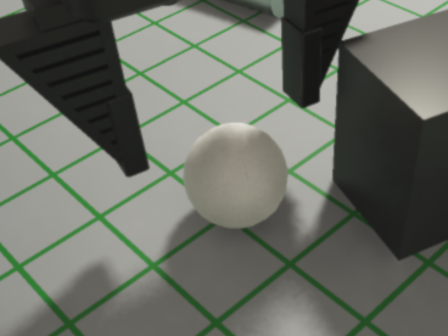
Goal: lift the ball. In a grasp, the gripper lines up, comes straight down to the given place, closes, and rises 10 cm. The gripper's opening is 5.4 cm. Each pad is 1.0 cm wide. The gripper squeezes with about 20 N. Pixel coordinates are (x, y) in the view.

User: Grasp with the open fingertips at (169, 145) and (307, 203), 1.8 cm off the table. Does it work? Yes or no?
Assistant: Yes
